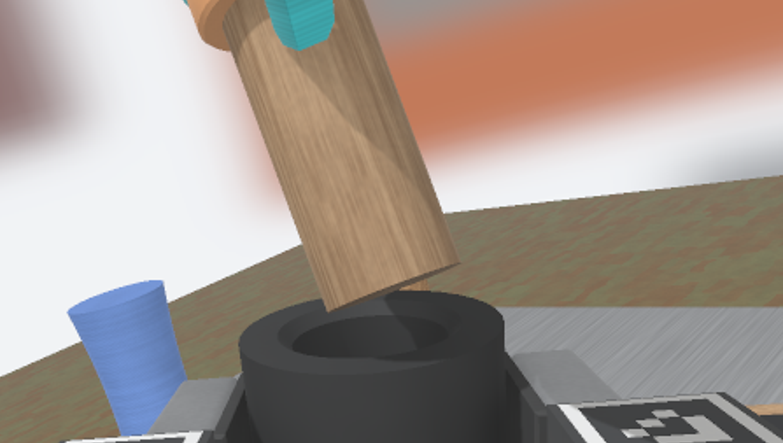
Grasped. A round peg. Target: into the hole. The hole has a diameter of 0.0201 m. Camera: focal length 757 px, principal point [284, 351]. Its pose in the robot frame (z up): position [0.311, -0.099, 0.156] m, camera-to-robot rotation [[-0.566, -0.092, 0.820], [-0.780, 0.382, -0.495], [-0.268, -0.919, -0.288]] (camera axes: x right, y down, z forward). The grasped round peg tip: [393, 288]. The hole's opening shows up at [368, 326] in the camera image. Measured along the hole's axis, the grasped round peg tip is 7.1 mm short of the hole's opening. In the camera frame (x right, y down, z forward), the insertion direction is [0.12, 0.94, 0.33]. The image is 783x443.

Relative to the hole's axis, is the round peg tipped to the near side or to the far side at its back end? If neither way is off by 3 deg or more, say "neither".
Far side
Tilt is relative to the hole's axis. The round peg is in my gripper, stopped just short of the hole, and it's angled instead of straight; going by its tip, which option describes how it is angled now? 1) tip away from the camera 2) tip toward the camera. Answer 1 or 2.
2
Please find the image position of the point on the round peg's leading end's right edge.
[461, 262]
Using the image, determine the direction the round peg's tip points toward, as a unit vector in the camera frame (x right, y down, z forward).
[0.35, 0.94, -0.02]
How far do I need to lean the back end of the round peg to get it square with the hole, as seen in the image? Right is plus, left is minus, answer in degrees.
16°
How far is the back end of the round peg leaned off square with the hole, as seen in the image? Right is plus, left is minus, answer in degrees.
-16°
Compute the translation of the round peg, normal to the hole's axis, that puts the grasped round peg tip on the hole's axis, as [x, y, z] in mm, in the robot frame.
[8.9, -3.5, 0.7]
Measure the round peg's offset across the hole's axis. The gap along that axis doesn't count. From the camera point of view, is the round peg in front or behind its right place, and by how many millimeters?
In front, 9.0 mm
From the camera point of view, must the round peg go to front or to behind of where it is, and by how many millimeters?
To behind, 9.0 mm
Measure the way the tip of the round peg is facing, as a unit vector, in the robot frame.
[-0.30, 0.10, -0.95]
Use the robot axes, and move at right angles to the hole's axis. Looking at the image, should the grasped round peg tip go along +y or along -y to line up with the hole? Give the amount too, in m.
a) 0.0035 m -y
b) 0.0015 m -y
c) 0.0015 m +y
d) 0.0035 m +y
a
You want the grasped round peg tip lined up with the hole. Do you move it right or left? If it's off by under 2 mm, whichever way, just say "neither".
Left
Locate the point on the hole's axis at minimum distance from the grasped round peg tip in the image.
[363, 272]
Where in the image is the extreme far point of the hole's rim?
[367, 304]
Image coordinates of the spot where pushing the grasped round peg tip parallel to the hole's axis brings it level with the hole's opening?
[397, 347]
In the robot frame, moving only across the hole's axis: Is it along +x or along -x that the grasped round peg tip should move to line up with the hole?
+x
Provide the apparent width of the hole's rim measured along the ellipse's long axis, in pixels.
158
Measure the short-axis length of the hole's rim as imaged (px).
48
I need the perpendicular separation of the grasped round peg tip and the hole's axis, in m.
0.0096
